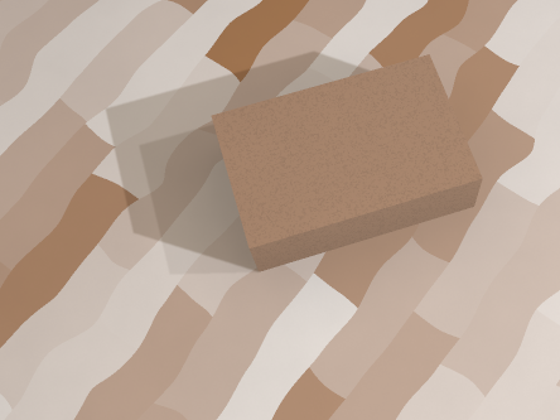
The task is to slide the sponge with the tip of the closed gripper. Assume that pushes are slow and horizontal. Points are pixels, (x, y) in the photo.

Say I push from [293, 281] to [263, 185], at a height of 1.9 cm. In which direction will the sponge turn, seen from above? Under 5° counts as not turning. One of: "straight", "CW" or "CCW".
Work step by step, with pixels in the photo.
In the photo, it goes mostly up.
The center of mass is at [345, 162]. Projected to the push's height, it's at [344, 157].
The push's line passes left of the center of mass.
Pushing up, left of the center of mass, turns it clockwise.
Answer: CW
